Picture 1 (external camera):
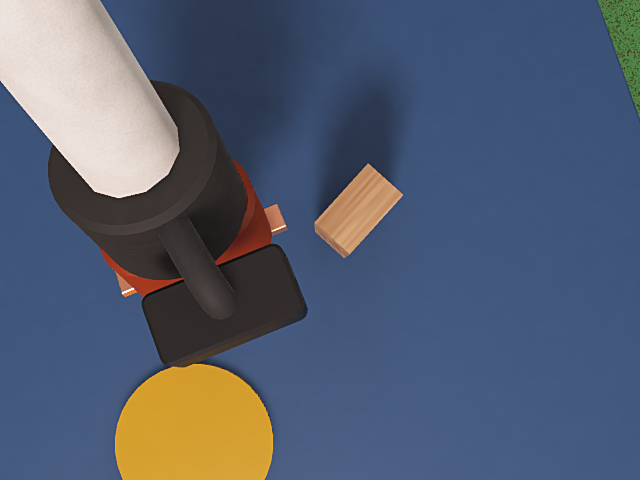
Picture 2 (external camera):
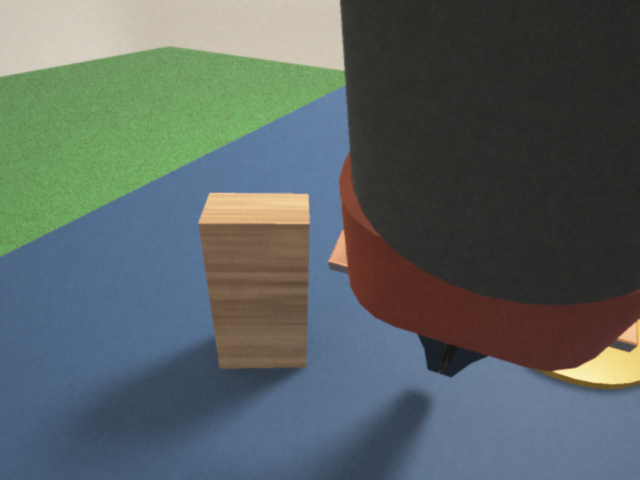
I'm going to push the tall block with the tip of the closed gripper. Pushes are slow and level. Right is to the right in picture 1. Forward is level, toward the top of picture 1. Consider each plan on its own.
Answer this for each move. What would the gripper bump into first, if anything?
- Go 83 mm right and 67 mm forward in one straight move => The tall block
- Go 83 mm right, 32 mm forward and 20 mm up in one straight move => The tall block
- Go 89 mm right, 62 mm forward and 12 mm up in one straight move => The tall block
